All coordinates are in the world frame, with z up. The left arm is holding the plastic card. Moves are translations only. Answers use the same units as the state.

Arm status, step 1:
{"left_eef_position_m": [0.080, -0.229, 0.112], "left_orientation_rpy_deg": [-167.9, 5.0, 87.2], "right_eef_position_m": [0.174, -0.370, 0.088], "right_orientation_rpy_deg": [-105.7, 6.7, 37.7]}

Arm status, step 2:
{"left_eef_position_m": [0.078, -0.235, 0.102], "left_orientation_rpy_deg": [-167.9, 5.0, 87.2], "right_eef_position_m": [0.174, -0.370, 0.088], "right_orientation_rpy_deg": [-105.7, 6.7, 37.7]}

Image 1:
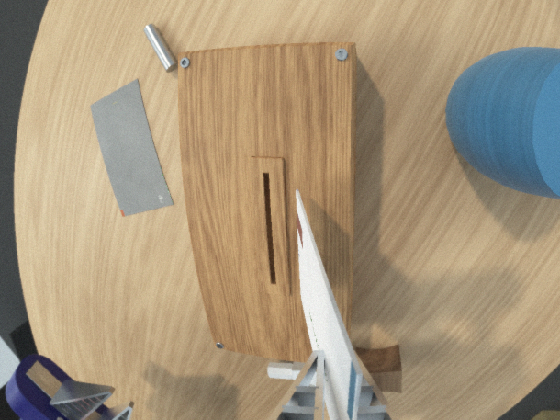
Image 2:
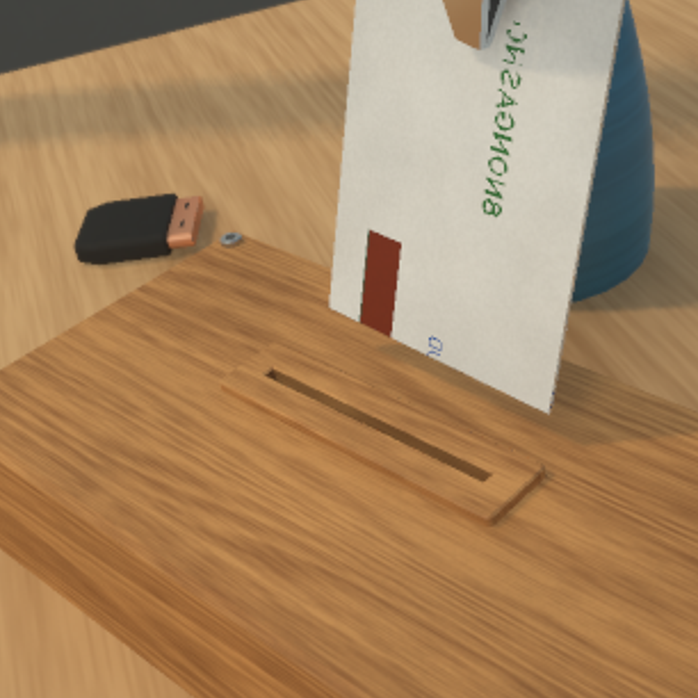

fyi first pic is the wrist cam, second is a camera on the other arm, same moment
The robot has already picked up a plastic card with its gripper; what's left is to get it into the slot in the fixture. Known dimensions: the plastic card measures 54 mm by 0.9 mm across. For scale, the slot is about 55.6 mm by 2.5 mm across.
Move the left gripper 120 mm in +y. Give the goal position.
[0.078, -0.115, 0.102]
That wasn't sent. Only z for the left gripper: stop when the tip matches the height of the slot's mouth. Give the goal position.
[0.078, -0.235, 0.096]
